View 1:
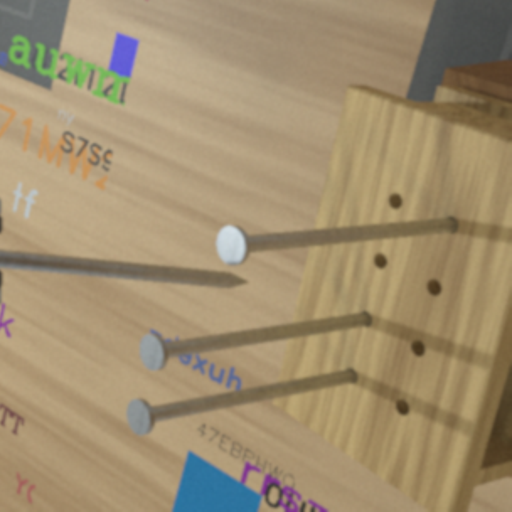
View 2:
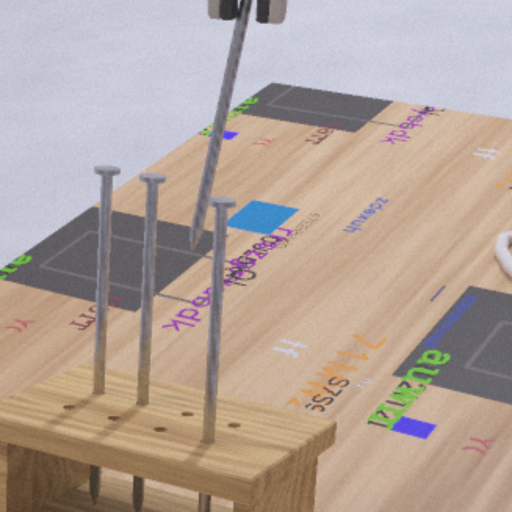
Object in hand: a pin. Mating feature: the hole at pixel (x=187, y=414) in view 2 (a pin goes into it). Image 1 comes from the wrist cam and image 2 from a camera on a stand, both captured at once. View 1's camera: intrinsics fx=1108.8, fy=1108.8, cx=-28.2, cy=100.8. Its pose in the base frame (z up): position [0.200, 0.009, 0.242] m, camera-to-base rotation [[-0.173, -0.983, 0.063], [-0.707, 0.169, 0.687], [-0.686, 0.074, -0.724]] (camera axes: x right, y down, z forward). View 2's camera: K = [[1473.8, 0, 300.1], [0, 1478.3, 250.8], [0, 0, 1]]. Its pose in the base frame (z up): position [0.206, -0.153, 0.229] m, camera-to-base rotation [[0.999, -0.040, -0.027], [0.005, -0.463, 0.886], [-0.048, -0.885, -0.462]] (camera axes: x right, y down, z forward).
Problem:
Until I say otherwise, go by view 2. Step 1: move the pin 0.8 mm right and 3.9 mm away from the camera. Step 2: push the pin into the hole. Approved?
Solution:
No. Tilt the pin's back end 9° left, pivoting on its tip. Then make that move, and guide it straight in.
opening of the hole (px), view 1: (380, 260)
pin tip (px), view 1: (247, 282)
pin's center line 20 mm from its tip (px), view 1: (136, 271)
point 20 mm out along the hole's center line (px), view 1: (294, 270)
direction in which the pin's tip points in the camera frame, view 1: [0.87, 0.15, 0.47]
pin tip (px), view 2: (192, 250)
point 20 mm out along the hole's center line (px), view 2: (192, 316)
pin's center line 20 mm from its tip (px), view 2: (214, 148)
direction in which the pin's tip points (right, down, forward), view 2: [-0.22, 0.95, 0.20]
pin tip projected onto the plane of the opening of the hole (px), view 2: (183, 420)
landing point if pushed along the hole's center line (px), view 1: (401, 263)
